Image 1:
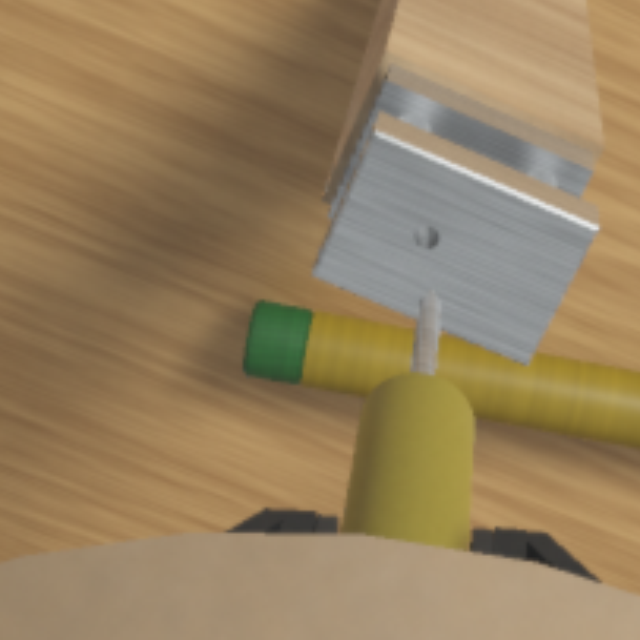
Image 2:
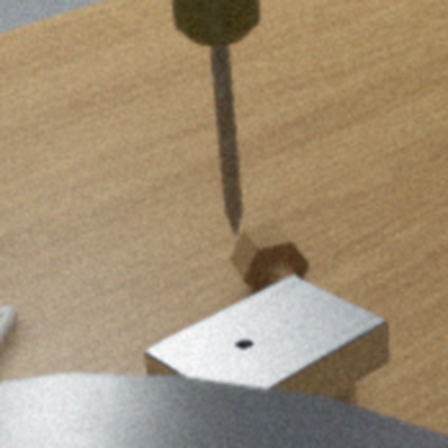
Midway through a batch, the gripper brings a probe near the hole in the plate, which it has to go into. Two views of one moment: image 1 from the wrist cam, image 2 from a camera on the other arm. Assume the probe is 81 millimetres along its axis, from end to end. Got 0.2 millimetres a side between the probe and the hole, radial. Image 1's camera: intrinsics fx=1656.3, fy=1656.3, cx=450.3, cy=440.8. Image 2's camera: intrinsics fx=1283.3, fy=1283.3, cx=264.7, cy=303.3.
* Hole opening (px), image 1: [427, 237]
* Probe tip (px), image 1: [431, 291]
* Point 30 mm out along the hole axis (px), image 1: [412, 349]
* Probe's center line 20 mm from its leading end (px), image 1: [422, 375]
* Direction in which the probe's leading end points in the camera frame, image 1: [0.04, -0.49, 0.87]
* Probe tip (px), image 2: [235, 236]
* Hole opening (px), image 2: [244, 344]
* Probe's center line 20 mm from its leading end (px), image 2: [223, 97]
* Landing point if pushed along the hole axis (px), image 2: [245, 338]
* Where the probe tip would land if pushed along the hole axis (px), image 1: [438, 234]

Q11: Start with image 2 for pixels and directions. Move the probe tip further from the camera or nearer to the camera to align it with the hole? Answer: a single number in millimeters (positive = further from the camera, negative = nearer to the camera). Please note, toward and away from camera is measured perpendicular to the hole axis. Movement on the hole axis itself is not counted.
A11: -1.4

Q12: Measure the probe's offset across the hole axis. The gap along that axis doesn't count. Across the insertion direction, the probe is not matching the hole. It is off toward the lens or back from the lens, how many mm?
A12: Back from the lens, 1.4 mm.

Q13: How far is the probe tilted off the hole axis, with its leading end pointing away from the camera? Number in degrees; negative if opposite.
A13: 0
